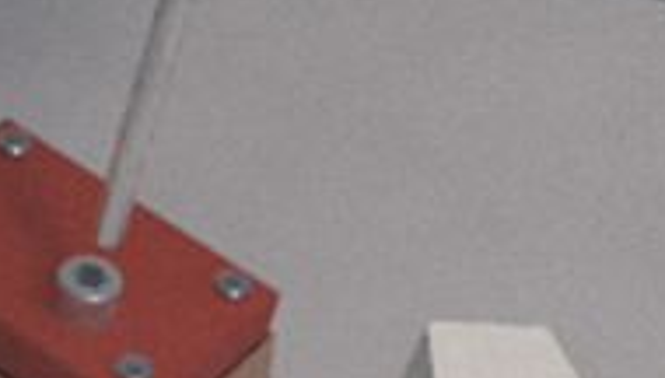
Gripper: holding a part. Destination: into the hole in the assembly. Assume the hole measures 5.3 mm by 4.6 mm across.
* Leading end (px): (106, 237)

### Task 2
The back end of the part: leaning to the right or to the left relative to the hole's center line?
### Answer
Right
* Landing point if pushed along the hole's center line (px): (97, 274)
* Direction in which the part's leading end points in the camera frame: [-0.22, 0.72, 0.66]
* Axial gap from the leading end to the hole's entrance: 7.1 mm
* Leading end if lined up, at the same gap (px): (99, 239)
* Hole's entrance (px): (90, 276)

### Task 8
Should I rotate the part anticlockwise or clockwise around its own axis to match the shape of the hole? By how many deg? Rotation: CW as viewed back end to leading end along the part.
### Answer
Hard to tell from this view: probably between 12° clockwise and 25° anticlockwise. A closer look or another angle would help.

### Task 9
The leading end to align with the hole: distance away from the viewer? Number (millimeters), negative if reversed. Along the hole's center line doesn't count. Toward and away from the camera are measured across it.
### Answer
-0.7
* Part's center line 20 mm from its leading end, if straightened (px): (131, 129)

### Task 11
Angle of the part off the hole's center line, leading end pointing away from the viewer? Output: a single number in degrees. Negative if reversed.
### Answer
-1
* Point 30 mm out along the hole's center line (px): (128, 114)
